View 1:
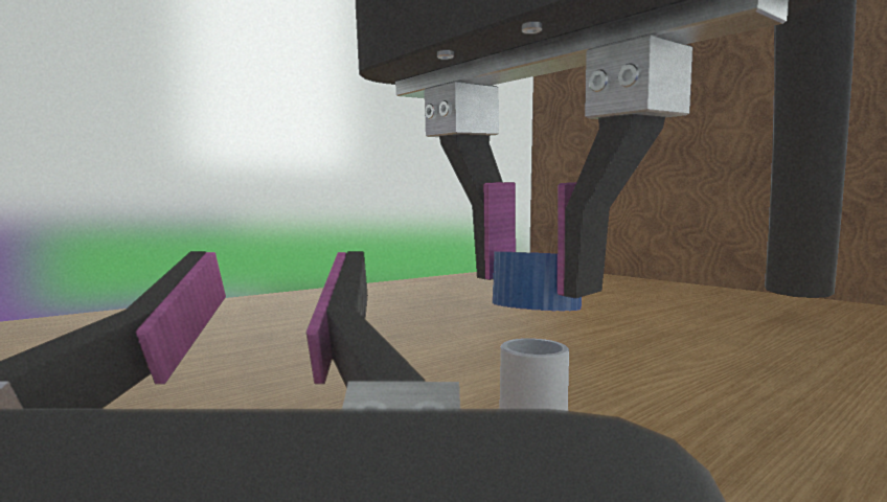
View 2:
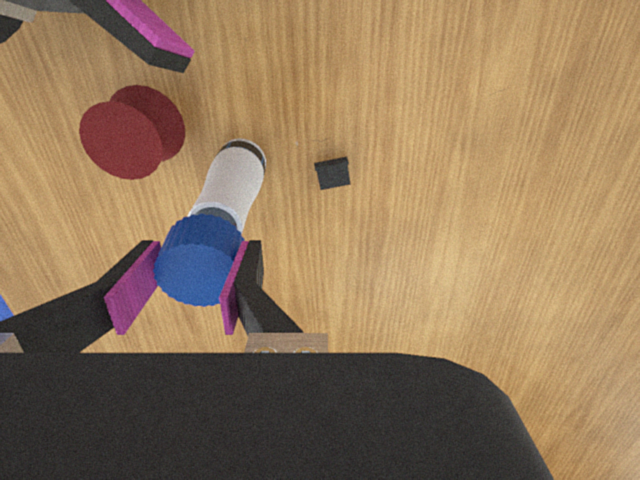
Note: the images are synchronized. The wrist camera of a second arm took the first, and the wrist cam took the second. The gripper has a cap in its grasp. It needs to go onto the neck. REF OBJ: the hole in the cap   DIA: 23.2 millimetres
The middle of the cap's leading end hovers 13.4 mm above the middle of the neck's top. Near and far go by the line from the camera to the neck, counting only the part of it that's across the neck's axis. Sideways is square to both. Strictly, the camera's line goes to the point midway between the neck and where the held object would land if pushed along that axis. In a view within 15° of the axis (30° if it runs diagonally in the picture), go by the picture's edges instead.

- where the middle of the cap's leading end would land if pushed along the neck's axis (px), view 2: (214, 227)
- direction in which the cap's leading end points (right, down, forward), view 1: [-0.05, 1.00, -0.01]
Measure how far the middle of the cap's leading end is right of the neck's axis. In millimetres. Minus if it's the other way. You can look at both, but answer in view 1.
+0.2
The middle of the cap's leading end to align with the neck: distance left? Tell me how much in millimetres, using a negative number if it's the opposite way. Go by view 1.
+0.2
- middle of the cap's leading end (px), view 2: (207, 245)
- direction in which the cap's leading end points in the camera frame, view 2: [-0.08, -0.60, 0.80]
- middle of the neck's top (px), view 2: (214, 227)
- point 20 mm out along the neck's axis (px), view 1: (535, 285)
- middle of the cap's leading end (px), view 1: (535, 305)
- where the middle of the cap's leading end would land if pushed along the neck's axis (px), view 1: (535, 346)
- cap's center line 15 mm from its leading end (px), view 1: (537, 259)
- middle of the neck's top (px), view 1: (534, 346)
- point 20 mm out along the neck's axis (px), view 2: (202, 255)
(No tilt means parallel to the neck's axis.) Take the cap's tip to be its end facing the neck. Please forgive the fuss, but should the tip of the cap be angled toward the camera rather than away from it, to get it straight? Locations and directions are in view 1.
No
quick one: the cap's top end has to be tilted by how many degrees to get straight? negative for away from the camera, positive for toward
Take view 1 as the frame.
+6°
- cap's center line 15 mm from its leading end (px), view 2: (199, 273)
